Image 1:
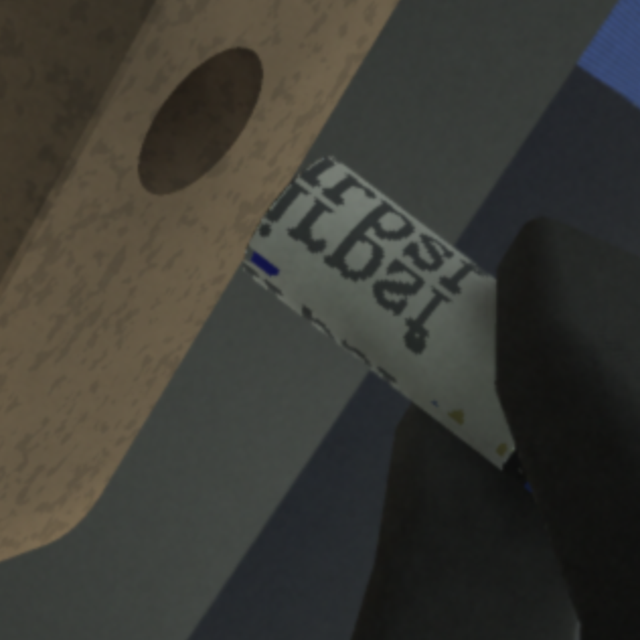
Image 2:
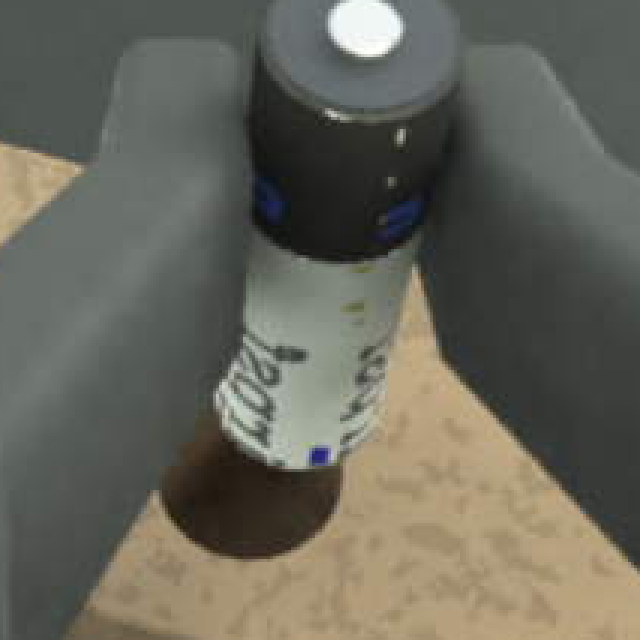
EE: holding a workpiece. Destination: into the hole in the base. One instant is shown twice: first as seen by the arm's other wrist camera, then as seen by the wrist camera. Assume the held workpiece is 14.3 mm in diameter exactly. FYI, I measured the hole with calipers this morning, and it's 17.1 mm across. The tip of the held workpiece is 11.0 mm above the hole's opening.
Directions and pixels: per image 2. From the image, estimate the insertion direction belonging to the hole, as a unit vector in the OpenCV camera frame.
[0.04, 0.51, 0.86]
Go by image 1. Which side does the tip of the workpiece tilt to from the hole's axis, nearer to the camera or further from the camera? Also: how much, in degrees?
6 deg nearer
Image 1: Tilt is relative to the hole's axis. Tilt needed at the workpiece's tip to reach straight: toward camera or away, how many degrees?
Away, 6°
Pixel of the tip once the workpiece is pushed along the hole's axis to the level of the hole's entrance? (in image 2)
(291,448)
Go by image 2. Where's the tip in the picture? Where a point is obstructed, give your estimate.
(295,398)
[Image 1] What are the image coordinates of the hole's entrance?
(202,122)
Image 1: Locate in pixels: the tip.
(287,213)
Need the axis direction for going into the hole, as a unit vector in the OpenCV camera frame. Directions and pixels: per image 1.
[-0.78, -0.59, 0.19]
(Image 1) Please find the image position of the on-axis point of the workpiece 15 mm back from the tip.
(407,304)
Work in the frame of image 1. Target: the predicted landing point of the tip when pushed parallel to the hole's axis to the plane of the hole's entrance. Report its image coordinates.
(204,149)
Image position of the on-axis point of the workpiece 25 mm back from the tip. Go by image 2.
(324,238)
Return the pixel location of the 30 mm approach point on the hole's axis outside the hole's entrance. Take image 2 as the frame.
(254,324)
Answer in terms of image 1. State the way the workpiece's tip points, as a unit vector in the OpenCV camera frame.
[-0.79, -0.60, 0.08]
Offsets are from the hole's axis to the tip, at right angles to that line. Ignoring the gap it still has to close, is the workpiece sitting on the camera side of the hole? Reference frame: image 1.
No
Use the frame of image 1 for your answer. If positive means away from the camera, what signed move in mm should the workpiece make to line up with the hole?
-4 mm
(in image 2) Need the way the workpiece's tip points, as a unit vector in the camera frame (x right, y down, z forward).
[-0.02, 0.58, 0.81]
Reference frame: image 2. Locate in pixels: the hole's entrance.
(248,471)
